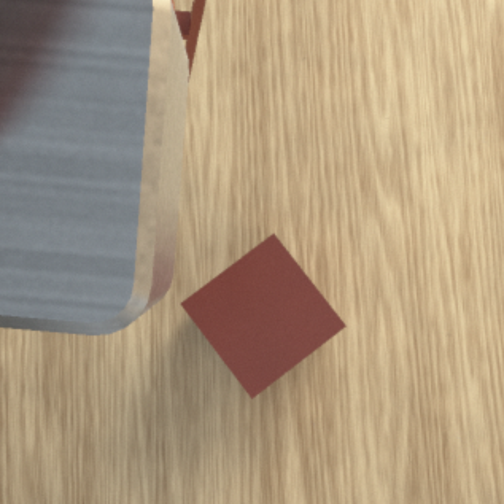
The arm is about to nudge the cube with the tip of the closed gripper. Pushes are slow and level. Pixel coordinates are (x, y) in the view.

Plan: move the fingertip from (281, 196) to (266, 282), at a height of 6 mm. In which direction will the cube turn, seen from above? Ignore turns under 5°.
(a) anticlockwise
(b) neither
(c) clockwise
b
